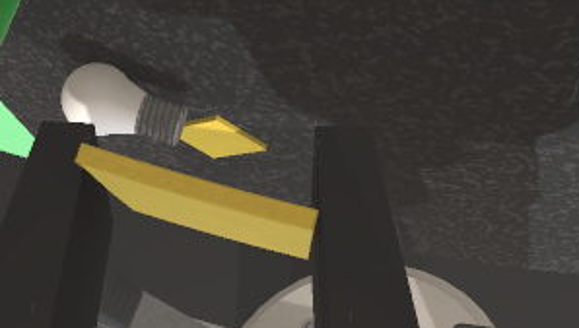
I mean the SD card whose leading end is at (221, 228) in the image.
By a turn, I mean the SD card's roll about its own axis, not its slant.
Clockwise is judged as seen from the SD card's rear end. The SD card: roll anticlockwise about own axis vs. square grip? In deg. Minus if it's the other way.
-16
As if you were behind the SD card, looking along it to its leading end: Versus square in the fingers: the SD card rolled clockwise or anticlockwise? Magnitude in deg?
Clockwise, 16 degrees
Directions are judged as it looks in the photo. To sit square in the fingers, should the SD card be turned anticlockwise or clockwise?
Anticlockwise
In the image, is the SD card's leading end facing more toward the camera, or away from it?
Away
